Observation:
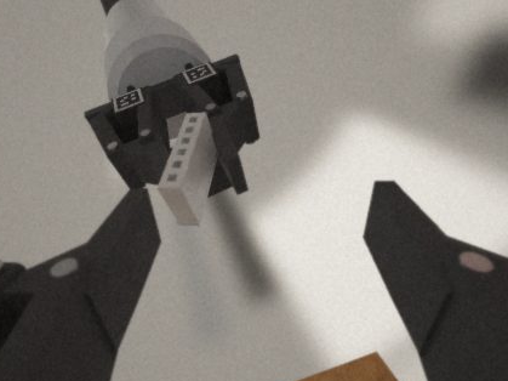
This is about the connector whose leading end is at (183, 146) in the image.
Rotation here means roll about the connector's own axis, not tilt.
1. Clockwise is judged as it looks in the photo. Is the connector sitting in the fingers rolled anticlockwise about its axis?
no
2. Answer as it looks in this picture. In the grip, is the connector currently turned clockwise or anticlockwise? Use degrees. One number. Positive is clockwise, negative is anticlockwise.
29.9
